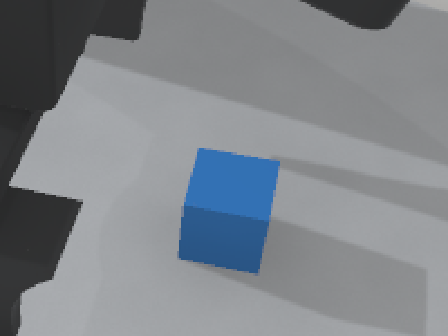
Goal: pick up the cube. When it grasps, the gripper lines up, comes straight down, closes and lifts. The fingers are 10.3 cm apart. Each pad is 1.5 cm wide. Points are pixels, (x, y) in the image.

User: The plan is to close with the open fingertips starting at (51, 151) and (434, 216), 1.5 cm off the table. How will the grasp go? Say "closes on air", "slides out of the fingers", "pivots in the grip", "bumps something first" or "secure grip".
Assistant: secure grip
